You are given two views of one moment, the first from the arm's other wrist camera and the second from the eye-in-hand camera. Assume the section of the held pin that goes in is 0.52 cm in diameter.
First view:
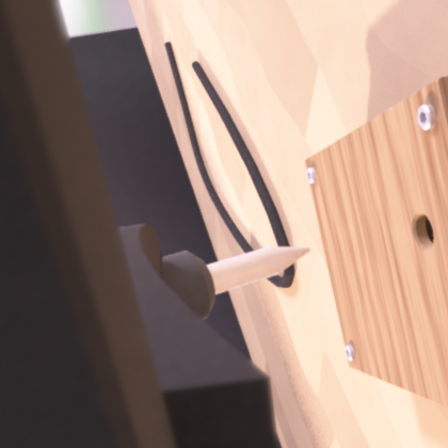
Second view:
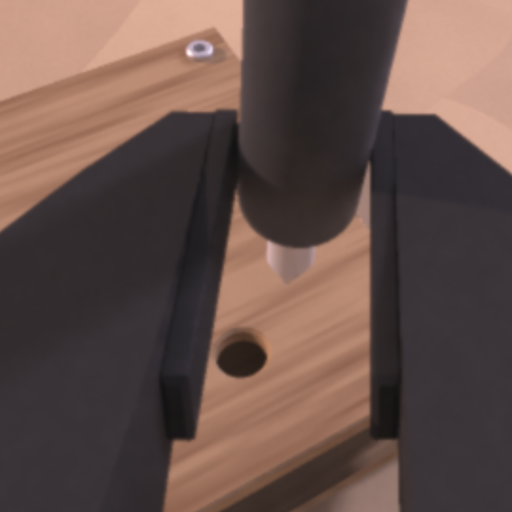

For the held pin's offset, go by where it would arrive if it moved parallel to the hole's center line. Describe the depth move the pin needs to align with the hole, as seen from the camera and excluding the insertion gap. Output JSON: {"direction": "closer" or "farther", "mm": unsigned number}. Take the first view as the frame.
{"direction": "farther", "mm": 9.3}
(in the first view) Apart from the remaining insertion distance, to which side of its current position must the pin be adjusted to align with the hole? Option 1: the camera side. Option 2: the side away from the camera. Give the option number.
2
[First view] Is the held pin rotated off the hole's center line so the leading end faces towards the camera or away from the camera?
Away
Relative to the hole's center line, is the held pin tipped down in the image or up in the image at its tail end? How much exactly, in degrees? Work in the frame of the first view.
4° down
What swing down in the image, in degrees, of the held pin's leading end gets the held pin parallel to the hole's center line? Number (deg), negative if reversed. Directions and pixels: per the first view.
4
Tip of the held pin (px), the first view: (309, 249)
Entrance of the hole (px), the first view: (422, 231)
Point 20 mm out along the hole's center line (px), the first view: (330, 252)
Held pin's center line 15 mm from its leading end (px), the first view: (236, 271)
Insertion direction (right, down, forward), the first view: [0.97, -0.21, 0.15]
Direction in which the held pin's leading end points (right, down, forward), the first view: [0.89, -0.26, 0.36]
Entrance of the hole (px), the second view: (241, 352)
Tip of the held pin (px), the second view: (286, 281)
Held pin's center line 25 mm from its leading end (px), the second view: (300, 182)
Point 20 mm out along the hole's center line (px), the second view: (237, 266)
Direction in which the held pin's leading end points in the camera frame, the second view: [-0.15, 0.54, 0.83]
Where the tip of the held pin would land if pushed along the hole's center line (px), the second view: (286, 399)
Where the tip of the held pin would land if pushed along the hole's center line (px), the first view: (444, 219)
